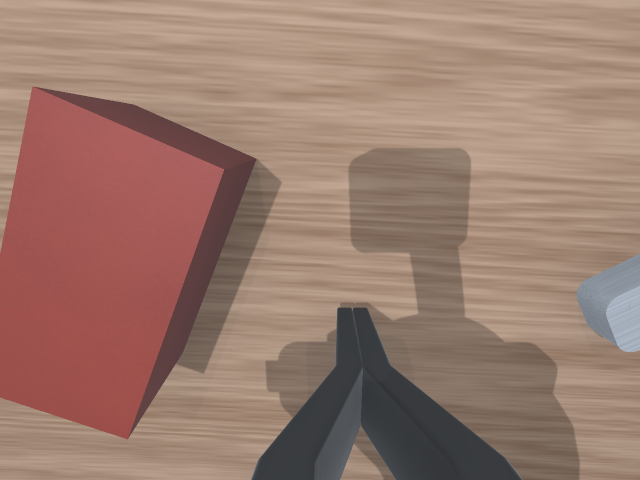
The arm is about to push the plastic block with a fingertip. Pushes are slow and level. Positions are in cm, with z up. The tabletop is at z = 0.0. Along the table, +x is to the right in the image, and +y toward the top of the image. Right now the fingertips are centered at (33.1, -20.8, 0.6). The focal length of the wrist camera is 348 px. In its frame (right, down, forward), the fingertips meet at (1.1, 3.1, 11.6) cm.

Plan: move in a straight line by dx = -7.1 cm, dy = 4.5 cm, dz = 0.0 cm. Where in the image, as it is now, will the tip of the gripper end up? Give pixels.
(117, 200)

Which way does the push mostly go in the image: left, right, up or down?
left

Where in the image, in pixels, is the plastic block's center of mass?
(131, 261)

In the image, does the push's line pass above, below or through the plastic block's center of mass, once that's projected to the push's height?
Above it

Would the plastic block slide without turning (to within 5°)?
No.
